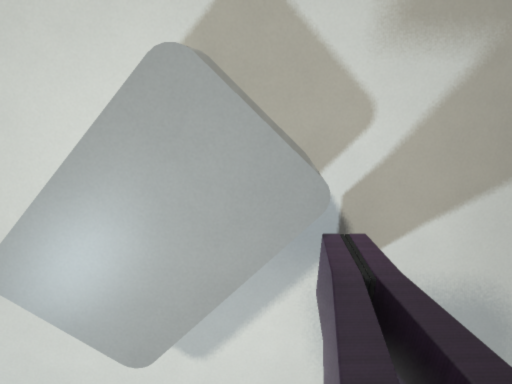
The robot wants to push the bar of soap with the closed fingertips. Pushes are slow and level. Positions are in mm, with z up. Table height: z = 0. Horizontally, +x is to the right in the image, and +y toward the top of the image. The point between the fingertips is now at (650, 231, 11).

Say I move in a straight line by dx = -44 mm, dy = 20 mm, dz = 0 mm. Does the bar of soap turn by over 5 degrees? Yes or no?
Yes

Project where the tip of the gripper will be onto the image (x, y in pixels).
(187, 207)

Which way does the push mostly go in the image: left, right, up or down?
left
